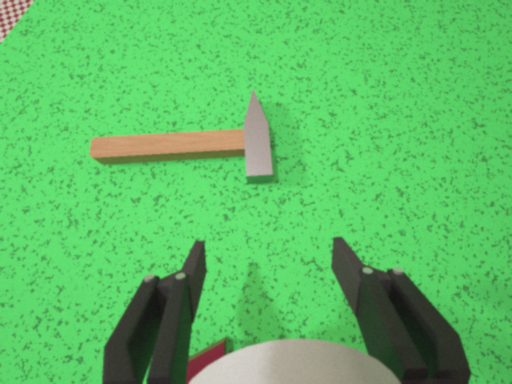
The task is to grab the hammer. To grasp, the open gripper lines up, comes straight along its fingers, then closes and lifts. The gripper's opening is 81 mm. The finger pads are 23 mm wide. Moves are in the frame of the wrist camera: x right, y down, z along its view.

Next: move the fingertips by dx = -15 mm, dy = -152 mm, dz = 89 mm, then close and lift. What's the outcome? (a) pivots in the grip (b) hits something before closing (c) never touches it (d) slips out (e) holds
c

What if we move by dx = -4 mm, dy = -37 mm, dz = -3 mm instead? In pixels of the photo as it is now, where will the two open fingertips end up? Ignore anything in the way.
[198, 198] and [327, 195]
